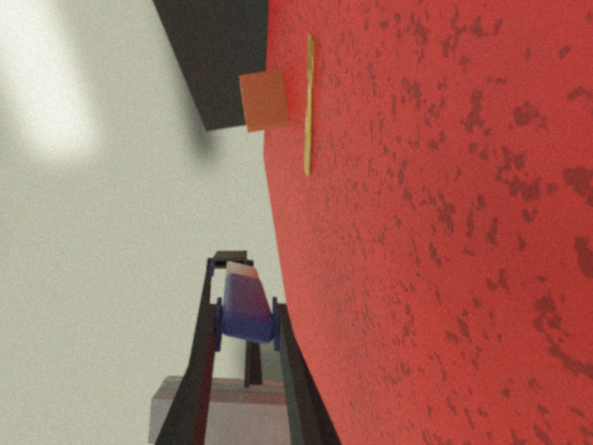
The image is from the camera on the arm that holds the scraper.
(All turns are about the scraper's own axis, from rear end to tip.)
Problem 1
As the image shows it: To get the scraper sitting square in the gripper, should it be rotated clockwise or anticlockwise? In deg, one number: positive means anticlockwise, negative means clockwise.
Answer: 14

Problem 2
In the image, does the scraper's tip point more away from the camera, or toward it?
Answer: Away
